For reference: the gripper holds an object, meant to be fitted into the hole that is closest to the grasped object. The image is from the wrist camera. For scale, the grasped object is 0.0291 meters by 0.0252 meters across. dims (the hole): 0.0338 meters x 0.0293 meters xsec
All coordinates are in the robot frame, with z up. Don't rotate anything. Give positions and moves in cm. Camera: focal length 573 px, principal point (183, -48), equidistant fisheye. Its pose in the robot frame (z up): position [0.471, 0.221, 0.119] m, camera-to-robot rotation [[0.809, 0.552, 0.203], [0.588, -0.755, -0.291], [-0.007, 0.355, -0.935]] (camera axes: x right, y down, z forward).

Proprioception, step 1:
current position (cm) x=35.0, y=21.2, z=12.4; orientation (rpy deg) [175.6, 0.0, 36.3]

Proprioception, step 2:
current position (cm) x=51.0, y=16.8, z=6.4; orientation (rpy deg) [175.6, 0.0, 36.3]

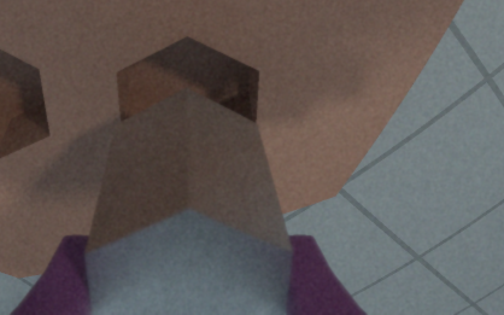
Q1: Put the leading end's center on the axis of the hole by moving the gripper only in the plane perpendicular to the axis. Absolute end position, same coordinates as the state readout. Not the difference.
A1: x=51.1, y=16.7, z=6.4
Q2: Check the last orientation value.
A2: [175.6, 0.0, 36.3]
